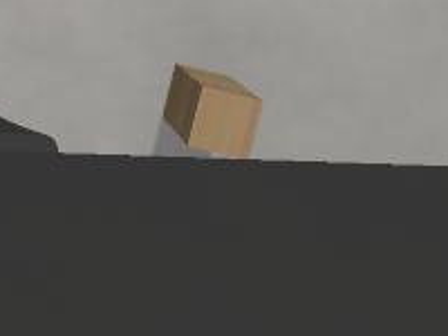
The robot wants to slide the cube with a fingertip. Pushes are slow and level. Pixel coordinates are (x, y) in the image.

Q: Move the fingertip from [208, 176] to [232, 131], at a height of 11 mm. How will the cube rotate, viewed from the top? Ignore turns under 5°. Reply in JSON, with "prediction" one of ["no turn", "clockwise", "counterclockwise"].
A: {"prediction": "counterclockwise"}
